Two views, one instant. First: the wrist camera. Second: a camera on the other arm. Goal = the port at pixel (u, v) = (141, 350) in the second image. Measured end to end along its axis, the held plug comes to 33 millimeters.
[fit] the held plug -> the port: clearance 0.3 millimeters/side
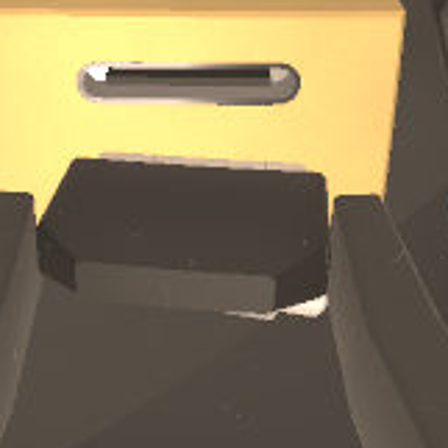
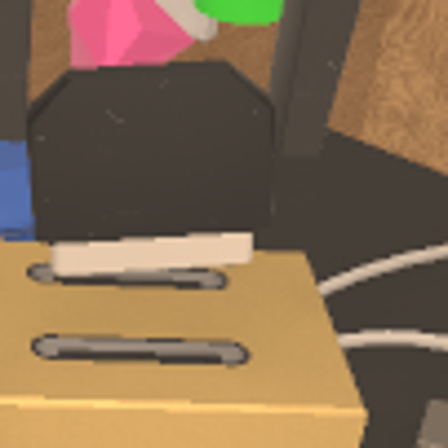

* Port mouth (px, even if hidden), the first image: (187, 209)
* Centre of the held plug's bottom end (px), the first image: (201, 170)
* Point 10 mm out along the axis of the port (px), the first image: (187, 243)
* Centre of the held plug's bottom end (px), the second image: (151, 264)
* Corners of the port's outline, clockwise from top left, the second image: (37, 337), (239, 344), (244, 362), (38, 355)
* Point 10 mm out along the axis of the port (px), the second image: (147, 297)
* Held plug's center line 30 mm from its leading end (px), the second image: (148, 89)
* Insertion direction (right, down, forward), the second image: [-0.08, 0.77, 0.63]
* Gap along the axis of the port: 8.8 mm
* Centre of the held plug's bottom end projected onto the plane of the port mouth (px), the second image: (146, 308)
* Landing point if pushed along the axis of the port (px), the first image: (200, 143)

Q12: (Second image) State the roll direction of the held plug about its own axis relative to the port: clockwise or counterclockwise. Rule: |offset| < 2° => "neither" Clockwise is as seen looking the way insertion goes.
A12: neither

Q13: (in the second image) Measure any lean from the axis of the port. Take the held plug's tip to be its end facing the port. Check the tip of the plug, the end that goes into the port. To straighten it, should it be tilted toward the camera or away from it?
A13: Away from it

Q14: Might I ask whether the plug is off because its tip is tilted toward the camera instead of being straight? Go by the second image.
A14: Yes

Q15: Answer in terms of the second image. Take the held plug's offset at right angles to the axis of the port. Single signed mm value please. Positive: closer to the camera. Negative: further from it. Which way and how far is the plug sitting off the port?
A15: -13.7

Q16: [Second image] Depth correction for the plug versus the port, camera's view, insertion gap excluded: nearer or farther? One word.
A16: nearer

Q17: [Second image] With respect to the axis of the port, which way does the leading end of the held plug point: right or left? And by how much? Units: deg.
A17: Right, 7°

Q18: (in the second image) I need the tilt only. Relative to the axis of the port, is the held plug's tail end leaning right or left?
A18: Left

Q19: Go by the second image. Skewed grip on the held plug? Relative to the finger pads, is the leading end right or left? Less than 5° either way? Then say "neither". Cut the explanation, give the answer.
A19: Right

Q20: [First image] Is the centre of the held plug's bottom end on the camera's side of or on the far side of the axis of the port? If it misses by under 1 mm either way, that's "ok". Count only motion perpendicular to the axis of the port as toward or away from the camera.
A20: Camera's side

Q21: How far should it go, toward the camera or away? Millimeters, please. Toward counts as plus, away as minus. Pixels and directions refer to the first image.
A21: -13.5 mm
